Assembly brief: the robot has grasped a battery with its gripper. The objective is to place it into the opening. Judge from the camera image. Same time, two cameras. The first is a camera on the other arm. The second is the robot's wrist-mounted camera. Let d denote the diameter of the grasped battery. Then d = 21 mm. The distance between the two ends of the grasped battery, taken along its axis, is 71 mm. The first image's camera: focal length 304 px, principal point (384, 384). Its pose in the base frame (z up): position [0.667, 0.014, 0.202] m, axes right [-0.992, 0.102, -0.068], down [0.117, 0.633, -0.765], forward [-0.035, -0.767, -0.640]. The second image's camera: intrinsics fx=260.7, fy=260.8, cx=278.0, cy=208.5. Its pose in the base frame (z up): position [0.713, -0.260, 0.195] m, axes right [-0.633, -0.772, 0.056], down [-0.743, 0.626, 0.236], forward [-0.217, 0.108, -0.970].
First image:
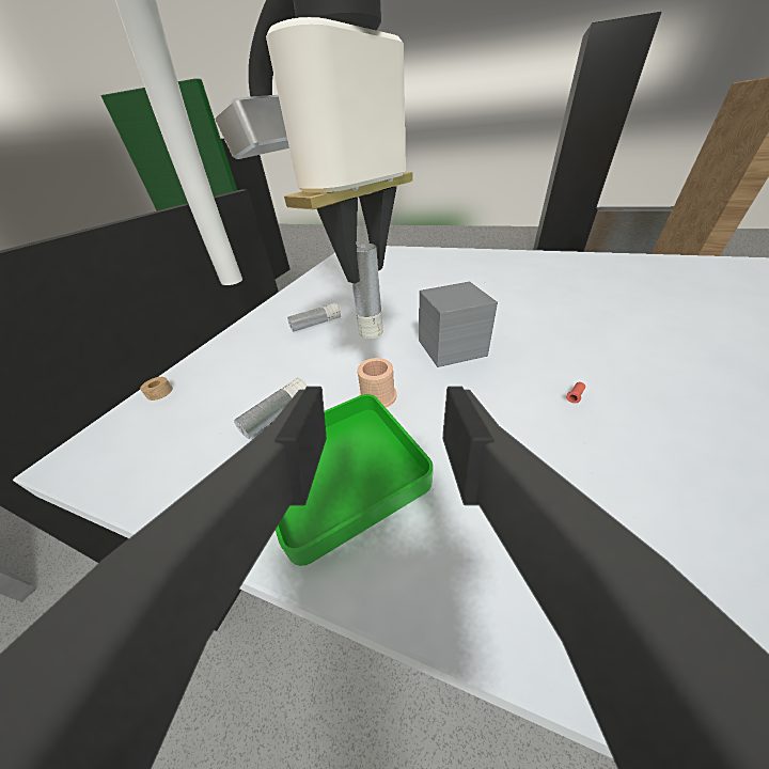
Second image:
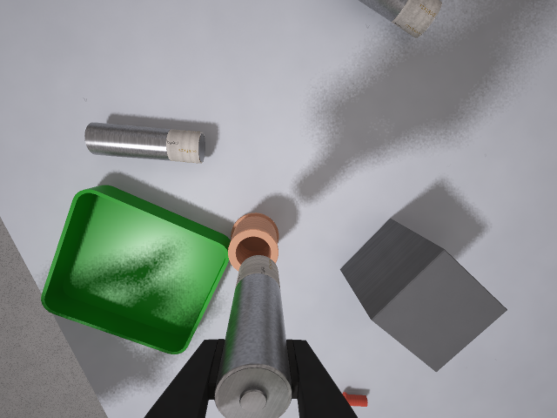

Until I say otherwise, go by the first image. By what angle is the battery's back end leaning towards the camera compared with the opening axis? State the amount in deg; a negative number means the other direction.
0
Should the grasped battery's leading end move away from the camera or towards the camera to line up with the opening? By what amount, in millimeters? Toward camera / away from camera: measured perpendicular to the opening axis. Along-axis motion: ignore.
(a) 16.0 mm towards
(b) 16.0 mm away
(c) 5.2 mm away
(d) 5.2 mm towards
d
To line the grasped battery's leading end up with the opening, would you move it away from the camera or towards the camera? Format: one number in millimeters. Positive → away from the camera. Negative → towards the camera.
-5.2
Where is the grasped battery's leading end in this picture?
(371, 332)
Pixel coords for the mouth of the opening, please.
(375, 368)
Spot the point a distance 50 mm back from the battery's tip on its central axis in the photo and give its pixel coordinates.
(364, 274)
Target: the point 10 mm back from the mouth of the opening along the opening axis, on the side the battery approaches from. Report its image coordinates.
(374, 359)
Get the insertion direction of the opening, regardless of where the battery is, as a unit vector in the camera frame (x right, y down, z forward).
[0.07, 0.77, 0.64]
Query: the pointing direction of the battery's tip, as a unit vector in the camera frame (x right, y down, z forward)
[0.07, 0.77, 0.64]
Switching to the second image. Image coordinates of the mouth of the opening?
(253, 253)
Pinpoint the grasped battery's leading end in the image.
(258, 273)
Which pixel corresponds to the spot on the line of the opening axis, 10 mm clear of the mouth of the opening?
(252, 259)
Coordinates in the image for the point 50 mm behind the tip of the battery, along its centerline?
(255, 342)
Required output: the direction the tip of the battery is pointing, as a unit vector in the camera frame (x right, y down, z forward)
[-0.05, -0.23, 0.97]
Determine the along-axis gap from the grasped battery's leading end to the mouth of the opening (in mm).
34.3 mm
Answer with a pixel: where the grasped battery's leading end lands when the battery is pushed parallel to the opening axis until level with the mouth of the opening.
(259, 248)
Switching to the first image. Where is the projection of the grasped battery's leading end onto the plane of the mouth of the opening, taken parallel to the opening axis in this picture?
(374, 364)
